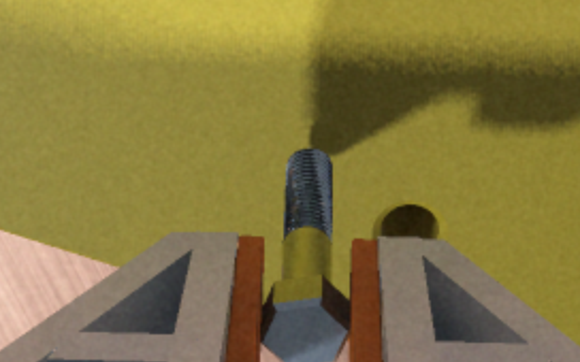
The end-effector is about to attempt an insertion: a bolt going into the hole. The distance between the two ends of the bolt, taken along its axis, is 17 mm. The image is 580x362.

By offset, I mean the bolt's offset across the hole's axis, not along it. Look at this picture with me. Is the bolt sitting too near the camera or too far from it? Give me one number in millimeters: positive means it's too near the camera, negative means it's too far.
+6.4 mm

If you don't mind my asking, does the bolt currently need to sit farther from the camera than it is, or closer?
farther

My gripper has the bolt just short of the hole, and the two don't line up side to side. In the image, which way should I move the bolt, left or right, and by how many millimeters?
Right, 6.4 mm

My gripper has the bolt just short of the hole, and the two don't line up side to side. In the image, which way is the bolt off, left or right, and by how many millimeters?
Left, 6.4 mm

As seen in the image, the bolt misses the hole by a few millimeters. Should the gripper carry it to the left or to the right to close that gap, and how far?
To the right, 6.4 mm

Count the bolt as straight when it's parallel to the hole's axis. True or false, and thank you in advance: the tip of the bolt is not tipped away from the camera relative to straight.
True

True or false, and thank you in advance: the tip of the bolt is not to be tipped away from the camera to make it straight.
False
